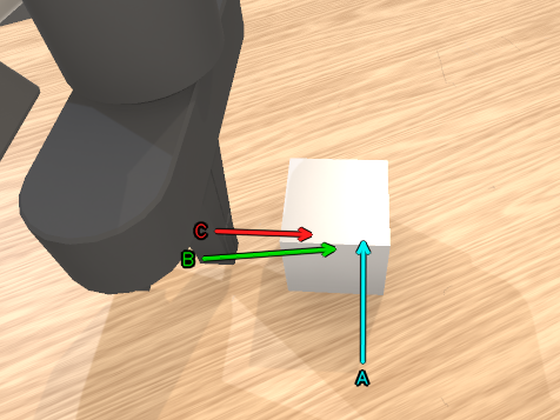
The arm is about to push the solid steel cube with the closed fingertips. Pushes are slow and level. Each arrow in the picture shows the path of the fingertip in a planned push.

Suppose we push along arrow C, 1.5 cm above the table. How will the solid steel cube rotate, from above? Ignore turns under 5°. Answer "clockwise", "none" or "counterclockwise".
none
